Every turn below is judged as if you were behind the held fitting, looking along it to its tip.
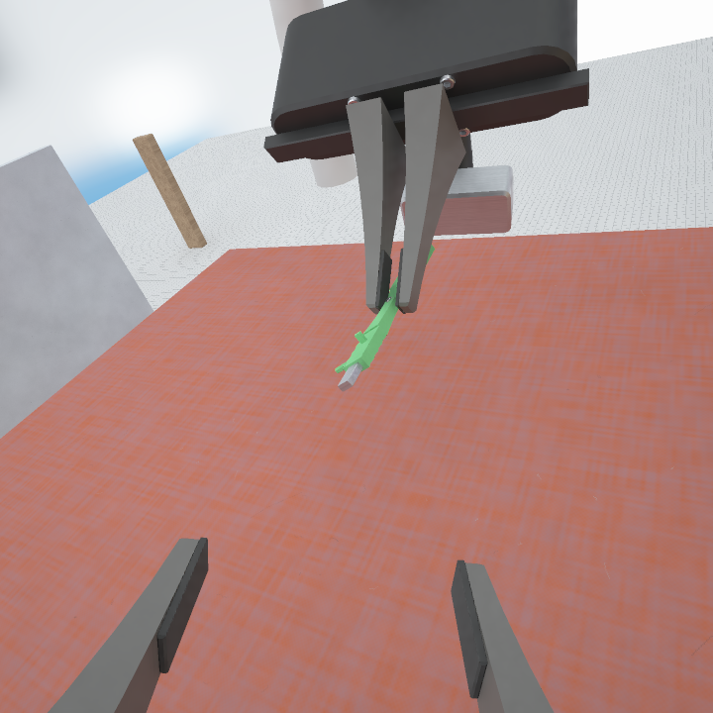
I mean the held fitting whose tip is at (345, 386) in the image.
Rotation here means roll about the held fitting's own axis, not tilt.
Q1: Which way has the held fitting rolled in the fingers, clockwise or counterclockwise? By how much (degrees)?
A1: Clockwise, 29°
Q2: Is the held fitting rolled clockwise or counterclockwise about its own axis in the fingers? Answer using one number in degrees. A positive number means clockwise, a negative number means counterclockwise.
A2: 29
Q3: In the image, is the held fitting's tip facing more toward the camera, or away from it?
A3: Toward
